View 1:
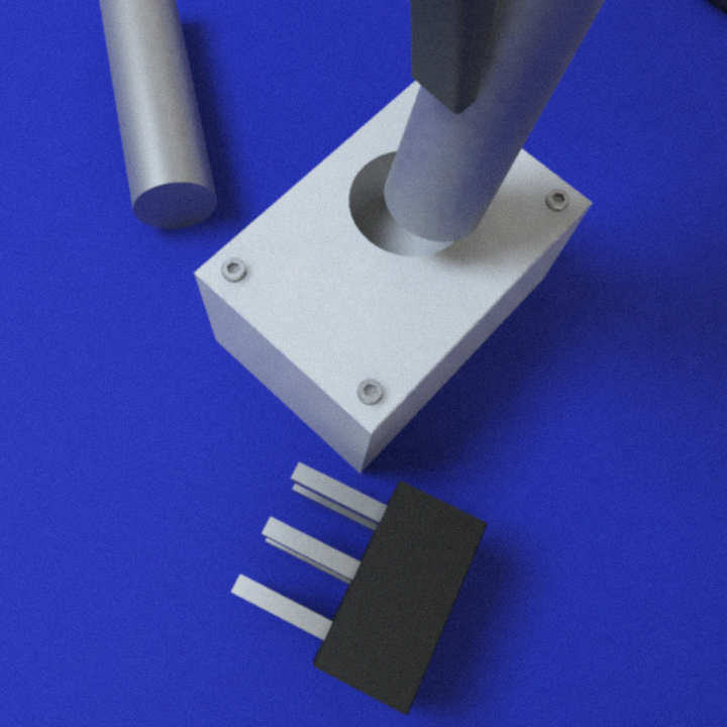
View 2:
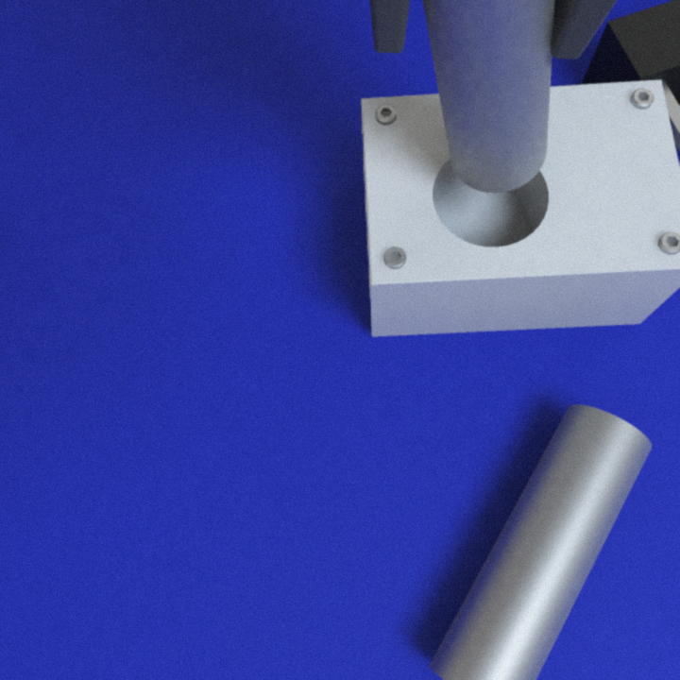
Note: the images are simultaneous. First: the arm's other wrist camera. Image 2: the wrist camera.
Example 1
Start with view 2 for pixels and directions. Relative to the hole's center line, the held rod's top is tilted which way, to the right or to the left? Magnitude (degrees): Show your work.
Leading end at (497, 151)
30 mm back along its center line: (491, 52)
If it were straight, that would be at (526, 51)
The difference has a component of 33.4 px to the left
At about 5.94 px/mm, that's 33.4 / 5.94 = 5.6 mm
Its top leans asin(5.6 / 30) = 11° that way, so its leading end points to the right
=> 11 degrees left
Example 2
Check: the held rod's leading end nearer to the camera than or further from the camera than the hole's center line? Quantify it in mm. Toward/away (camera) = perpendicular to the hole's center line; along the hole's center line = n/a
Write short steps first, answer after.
View 2: leading end at (497, 151), hole at (490, 194)
View 1: leading end at (434, 199), hole at (409, 202)
Let g be the gap along the axis, d the offset away from view 2's camera, and s the offset to the right in view 2
s ≈ -1.1 mm
In view 2 it looks 9.0 mm out along the axis: 0.51 g + 0.86 d + 0.01 s = 9.0
In view 1 it looks 1.4 mm out along the axis: 0.54 g - 0.65 d - 0.53 s = 1.4
Solving: g = 8.2 mm, d = 5.6 mm
=> 5.6 mm further
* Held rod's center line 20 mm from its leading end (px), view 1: (468, 124)
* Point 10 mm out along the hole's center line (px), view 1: (416, 173)
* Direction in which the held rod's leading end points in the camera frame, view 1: [-0.20, 0.45, 0.87]
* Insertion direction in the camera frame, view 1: [-0.06, 0.34, 0.94]
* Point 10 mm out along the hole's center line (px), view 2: (497, 170)
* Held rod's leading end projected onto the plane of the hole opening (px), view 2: (491, 171)
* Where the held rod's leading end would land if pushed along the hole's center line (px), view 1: (427, 221)
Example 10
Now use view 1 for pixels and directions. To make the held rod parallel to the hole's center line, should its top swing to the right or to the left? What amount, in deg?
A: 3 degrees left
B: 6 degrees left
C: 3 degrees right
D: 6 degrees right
B
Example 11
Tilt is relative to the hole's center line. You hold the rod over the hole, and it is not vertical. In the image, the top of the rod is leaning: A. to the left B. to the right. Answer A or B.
B
